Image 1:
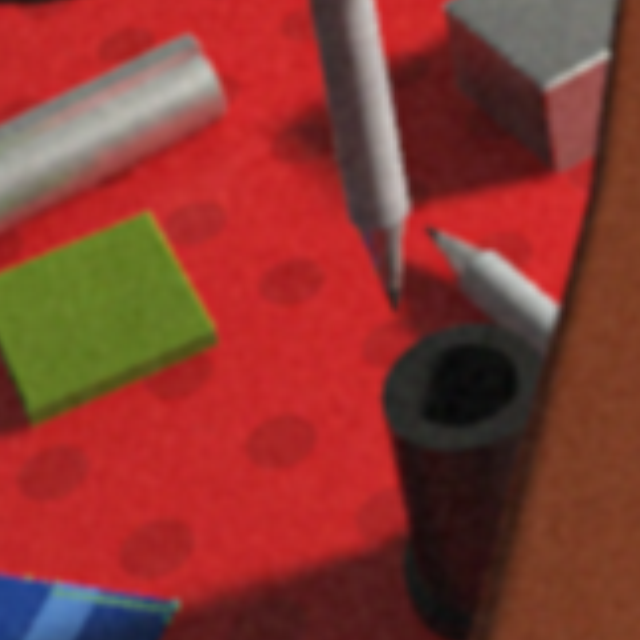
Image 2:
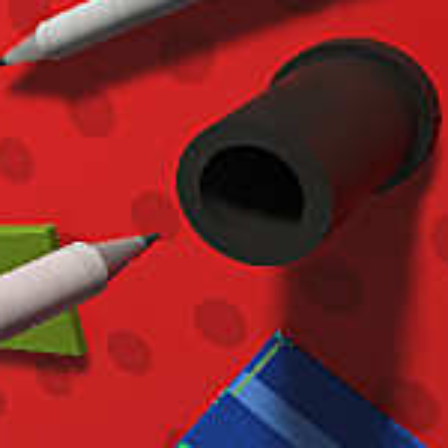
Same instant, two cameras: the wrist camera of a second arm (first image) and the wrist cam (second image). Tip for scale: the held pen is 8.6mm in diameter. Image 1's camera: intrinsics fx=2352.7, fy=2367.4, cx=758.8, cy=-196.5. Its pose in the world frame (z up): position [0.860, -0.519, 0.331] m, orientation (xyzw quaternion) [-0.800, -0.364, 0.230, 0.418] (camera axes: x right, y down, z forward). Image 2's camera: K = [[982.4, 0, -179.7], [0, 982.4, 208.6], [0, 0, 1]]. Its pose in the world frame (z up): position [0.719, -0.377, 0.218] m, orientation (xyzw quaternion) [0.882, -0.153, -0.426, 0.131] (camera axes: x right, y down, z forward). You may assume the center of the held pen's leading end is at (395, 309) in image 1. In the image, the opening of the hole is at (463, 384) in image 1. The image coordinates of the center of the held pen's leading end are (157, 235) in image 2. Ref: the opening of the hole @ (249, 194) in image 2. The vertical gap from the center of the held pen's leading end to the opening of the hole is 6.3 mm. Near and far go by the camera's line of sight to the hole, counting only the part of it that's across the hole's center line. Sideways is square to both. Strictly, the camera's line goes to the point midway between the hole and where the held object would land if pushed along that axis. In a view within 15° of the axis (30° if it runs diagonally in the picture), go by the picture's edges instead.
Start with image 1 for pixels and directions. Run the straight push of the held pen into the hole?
No. Tilt the held pen's back end 10.3° toward the camera, pivoting on its leading end. Shift the held pen 7 mm right and 11 mm toward the camera. Then guide it straight in.
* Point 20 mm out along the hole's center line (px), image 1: (444, 282)
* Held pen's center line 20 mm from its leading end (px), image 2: (68, 277)
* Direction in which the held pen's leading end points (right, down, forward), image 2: [0.83, -0.30, 0.48]
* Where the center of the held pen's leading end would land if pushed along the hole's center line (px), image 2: (177, 220)
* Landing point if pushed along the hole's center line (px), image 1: (401, 341)
